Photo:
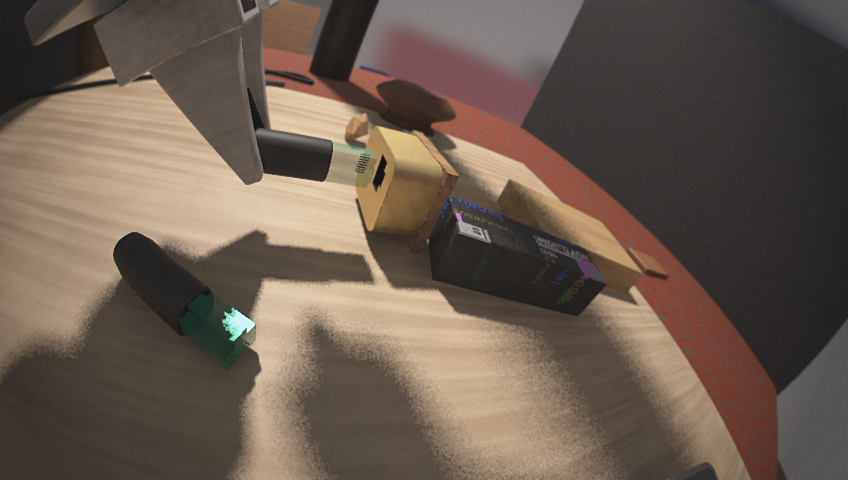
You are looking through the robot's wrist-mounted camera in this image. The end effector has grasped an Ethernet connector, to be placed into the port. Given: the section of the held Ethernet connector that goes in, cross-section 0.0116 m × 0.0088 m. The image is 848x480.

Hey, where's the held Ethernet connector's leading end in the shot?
(370, 169)
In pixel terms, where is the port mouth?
(379, 173)
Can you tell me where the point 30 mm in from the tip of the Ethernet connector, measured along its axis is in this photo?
(283, 153)
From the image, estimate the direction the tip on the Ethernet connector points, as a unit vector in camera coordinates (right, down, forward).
[0.87, 0.10, 0.47]
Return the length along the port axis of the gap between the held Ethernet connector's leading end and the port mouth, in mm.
5.9 mm
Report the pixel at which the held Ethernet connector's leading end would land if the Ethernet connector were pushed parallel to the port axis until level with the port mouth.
(385, 172)
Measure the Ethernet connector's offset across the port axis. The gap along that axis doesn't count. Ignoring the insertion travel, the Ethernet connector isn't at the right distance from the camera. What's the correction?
Move it farther from the camera.
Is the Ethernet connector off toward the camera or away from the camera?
toward the camera
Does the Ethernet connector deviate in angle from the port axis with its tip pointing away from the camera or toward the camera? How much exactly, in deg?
0°
